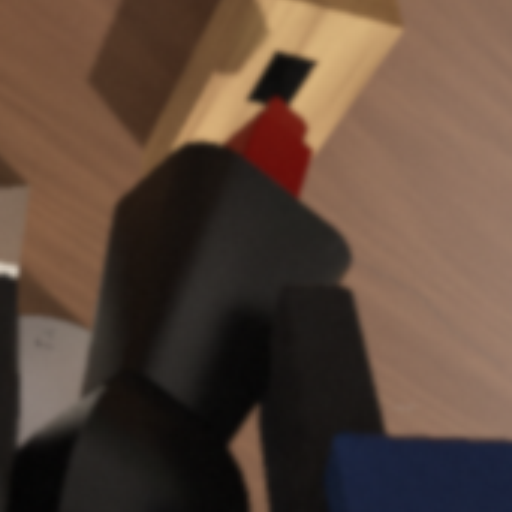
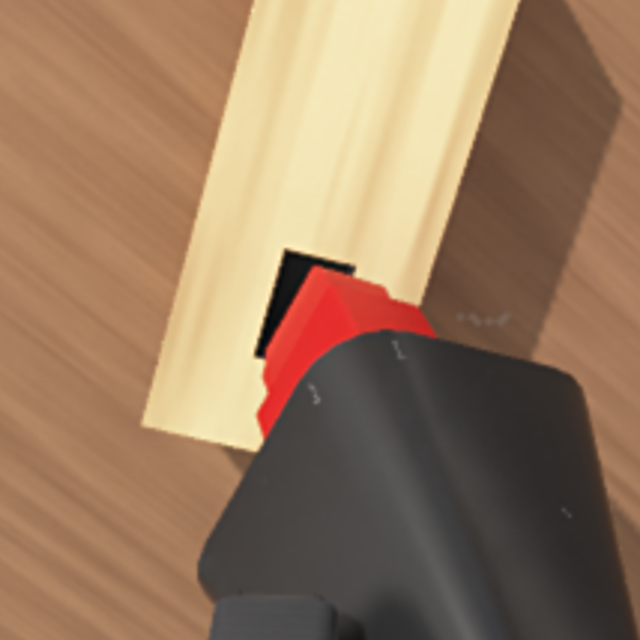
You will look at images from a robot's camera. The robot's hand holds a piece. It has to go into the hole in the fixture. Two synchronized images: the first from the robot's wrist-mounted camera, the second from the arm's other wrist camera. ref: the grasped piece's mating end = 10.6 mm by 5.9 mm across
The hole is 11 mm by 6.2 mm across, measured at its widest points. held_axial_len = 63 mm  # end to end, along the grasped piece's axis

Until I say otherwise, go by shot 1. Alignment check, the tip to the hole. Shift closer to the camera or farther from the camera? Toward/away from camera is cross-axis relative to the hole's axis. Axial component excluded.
Closer
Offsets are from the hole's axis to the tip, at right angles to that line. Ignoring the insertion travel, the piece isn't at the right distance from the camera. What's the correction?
Bring it closer to the camera.
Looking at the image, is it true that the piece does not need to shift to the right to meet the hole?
No
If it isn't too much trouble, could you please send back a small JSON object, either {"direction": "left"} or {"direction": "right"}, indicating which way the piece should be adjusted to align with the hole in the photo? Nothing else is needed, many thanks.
{"direction": "right"}
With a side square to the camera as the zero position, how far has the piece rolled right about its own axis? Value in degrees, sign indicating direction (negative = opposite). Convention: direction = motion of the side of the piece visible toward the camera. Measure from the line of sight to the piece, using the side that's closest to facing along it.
20.2
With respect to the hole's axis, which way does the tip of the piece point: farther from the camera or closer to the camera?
Farther
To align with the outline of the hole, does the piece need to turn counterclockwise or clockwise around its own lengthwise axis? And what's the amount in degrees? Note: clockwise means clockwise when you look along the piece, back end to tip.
Counterclockwise, 13.0 degrees
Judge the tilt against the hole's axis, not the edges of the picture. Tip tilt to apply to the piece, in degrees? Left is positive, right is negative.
+18.2°
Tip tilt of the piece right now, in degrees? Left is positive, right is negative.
-18.2°
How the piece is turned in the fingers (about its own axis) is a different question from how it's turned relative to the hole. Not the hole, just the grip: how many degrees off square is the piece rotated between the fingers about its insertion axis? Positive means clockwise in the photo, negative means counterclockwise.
29.2°
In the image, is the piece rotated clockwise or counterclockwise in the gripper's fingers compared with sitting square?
clockwise
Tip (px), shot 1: [271, 122]
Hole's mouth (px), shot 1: [281, 81]
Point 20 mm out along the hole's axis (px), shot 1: [293, 208]
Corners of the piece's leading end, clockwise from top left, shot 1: [241, 126], [276, 96], [303, 117], [267, 146]
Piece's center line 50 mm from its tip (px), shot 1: [133, 465]
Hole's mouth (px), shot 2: [304, 312]
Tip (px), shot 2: [314, 313]
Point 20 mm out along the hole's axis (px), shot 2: [285, 461]
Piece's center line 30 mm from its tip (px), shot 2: [443, 587]
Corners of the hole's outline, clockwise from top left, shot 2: [284, 248], [357, 265], [323, 374], [252, 357]
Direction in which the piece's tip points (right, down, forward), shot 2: [-0.35, -0.44, 0.83]
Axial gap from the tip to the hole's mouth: 4.8 mm
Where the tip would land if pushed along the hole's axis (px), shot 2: [318, 282]
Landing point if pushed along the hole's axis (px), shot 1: [269, 94]
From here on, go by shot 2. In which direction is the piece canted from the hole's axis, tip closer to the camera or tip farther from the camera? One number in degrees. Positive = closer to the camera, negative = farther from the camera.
3.9
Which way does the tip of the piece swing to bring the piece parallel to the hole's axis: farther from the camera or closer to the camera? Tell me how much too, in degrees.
Farther, 3.9 degrees
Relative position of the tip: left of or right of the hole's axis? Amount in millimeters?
Right, 0.9 mm
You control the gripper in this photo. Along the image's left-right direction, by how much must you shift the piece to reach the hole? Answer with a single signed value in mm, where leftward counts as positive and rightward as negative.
+0.9 mm
